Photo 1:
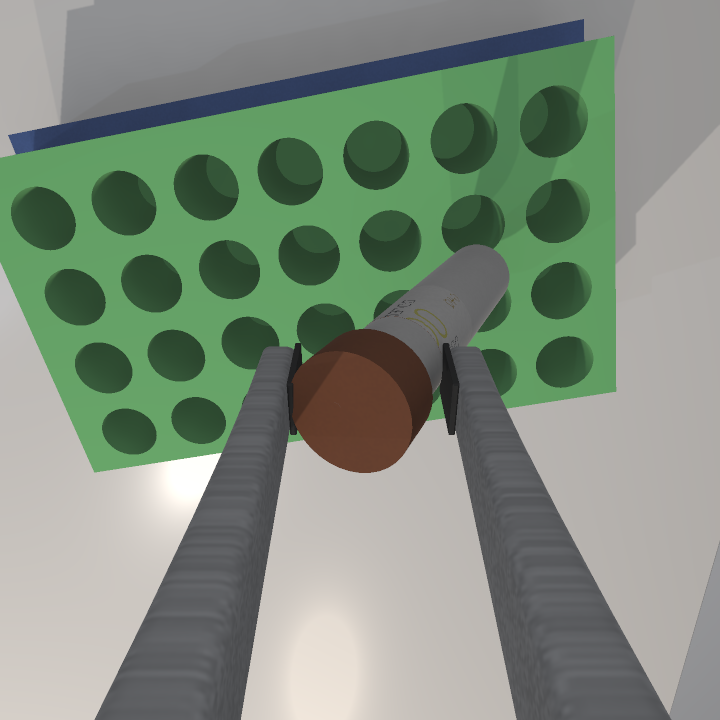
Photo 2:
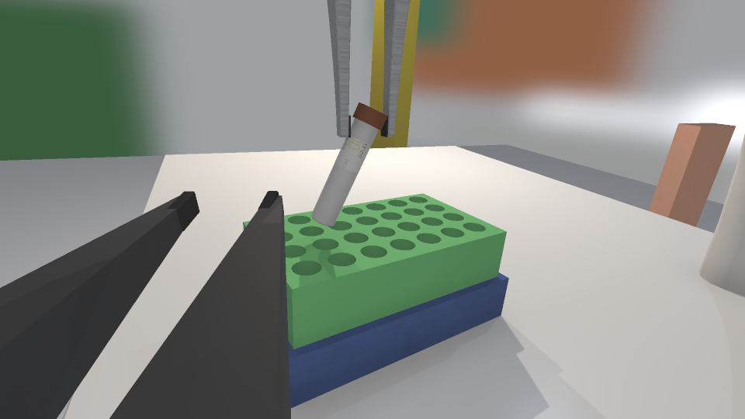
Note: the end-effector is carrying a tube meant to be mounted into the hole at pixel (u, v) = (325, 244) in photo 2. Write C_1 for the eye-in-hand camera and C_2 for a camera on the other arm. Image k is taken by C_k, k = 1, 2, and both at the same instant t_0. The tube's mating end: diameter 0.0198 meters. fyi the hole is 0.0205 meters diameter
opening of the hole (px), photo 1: (473, 226)
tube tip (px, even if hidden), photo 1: (477, 275)
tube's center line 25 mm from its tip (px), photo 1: (456, 298)
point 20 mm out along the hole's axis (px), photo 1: (484, 241)
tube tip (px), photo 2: (322, 221)
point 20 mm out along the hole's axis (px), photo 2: (325, 220)
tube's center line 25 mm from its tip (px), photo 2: (334, 193)
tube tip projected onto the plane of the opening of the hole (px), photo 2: (322, 237)
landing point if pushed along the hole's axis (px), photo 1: (470, 262)
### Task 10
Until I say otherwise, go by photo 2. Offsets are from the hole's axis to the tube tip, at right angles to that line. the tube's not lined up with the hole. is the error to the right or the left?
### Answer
to the left
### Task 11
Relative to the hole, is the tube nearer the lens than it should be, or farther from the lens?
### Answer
Farther
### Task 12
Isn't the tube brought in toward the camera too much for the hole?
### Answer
No
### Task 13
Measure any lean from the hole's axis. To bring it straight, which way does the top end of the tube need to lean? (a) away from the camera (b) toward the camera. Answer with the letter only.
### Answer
b
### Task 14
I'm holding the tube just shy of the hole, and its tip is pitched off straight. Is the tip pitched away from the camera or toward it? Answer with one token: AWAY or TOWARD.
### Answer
TOWARD
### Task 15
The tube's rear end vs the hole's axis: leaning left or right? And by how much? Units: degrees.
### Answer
23° right
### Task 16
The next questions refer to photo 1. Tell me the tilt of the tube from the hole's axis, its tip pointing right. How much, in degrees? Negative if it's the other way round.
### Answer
24
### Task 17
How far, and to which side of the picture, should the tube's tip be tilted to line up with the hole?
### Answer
24° to the left
